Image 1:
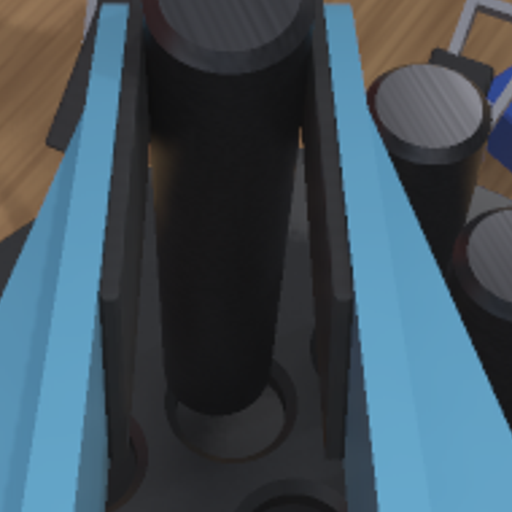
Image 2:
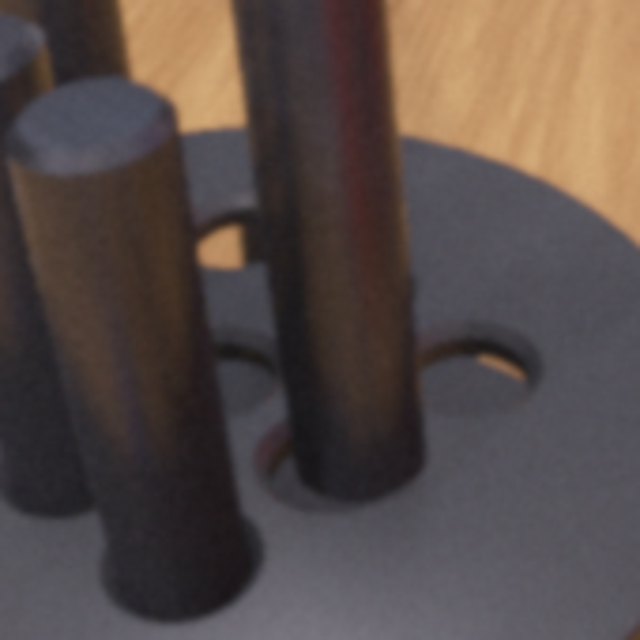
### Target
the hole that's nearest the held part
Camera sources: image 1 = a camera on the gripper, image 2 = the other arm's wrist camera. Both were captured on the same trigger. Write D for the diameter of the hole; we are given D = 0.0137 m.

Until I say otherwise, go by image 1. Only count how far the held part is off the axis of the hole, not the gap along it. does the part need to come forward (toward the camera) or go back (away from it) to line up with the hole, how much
forward, 4 mm

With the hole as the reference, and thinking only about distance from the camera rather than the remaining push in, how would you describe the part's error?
Further from the camera than the target

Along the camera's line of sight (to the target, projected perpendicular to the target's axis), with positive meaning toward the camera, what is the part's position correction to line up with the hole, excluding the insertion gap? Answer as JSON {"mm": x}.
{"mm": 4}

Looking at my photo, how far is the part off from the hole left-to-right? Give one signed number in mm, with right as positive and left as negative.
-2 mm

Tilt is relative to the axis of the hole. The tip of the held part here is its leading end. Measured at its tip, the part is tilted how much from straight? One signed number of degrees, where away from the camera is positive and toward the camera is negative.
+10°
